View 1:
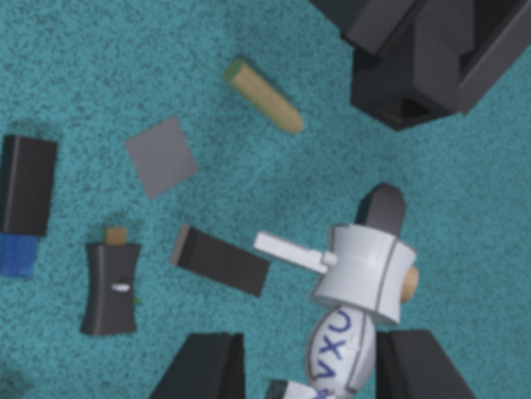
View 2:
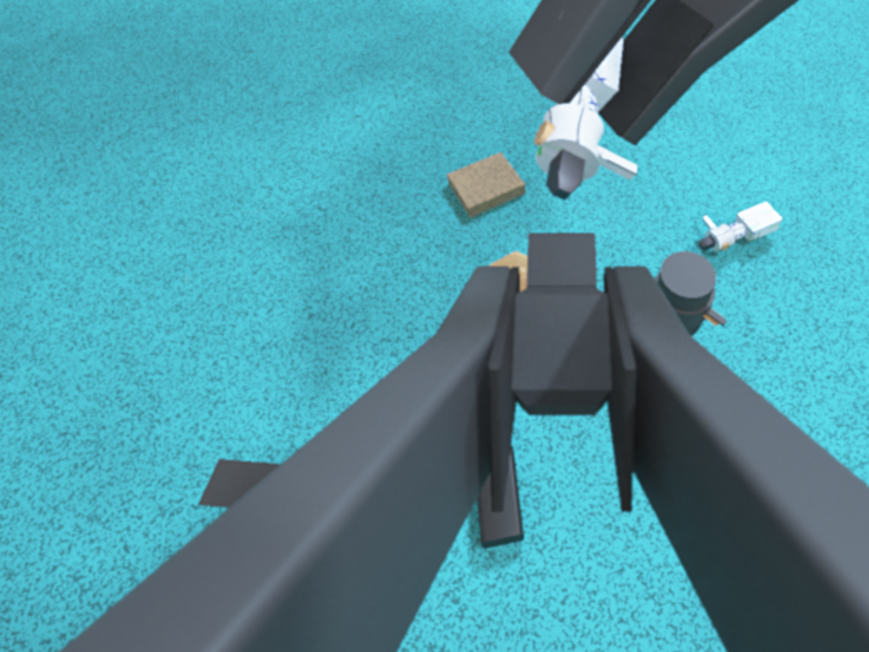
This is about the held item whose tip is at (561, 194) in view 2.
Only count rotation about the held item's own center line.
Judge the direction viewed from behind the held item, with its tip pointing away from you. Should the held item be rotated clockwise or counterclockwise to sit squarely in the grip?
counterclockwise
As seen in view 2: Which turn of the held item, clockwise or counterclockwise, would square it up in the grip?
clockwise
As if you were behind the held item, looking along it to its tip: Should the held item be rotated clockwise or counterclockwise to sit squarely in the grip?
counterclockwise
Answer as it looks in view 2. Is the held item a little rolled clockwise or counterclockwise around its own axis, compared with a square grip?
counterclockwise
